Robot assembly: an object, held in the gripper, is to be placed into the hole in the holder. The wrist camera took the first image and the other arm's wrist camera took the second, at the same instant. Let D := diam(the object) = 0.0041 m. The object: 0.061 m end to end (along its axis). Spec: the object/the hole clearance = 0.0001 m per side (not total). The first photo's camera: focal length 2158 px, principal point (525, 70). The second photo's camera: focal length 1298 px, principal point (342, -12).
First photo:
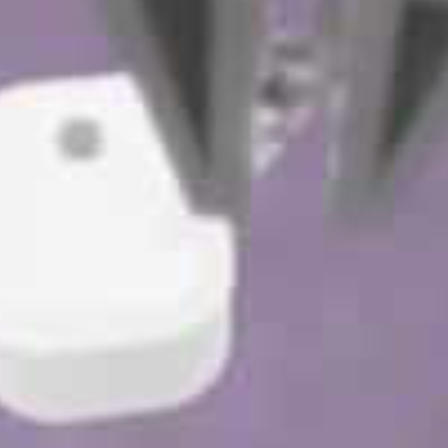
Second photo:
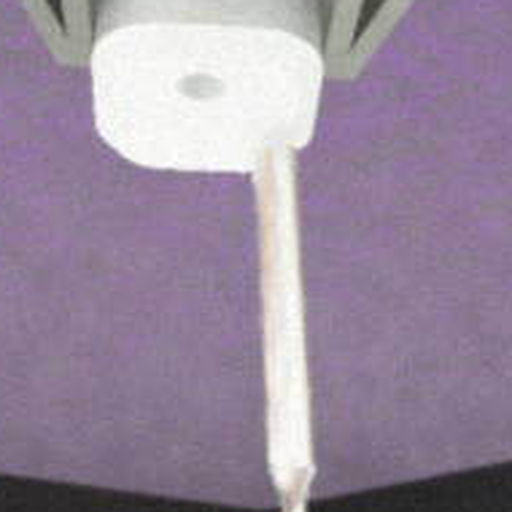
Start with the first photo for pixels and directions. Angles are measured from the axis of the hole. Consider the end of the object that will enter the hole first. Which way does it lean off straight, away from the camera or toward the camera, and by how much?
Away from the camera, 16.6°
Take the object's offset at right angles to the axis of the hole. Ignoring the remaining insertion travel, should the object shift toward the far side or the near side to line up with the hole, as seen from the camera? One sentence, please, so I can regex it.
It should shift toward the far side.
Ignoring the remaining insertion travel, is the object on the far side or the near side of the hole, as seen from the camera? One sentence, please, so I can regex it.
It is on the near side.
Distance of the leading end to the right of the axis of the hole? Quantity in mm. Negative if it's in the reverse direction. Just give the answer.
7.2
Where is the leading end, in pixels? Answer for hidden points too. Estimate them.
(181, 221)
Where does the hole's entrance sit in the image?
(80, 139)
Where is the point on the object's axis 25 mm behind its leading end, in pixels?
(228, 161)
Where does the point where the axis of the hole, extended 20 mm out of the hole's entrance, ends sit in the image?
(67, 5)
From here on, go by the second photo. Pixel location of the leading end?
(274, 145)
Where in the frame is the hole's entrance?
(201, 87)
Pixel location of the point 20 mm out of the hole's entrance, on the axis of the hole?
(188, 310)
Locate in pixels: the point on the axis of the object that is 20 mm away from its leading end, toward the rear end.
(287, 375)
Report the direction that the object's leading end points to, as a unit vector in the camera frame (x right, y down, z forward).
[-0.07, -0.94, 0.34]
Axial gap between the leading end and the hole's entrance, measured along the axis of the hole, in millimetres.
0.6 mm
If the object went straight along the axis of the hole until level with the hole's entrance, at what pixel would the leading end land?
(274, 139)
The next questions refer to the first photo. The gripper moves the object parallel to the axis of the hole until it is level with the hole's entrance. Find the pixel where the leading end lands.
(181, 225)
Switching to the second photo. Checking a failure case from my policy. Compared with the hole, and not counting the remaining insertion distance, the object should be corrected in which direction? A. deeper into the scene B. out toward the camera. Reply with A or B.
B
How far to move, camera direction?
8.3 mm toward the camera.
